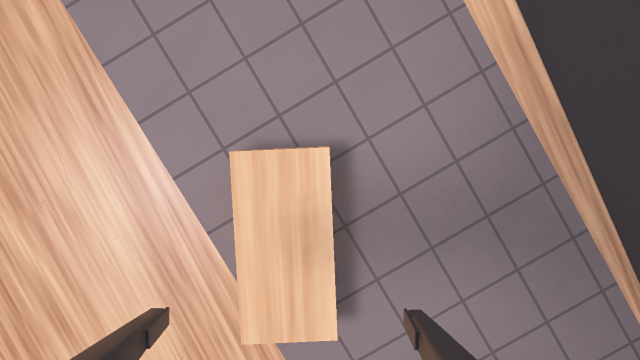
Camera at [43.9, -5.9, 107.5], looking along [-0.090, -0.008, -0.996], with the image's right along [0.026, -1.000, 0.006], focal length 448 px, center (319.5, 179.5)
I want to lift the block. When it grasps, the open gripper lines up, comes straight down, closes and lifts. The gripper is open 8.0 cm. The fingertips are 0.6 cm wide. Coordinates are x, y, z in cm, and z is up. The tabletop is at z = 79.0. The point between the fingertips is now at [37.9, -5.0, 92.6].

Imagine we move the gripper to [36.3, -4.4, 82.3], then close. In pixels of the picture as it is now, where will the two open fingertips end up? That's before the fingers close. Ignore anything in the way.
[217, 272] and [357, 273]

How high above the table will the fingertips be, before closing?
3.3 cm

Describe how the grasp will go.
It's held firmly, and lifts cleanly.
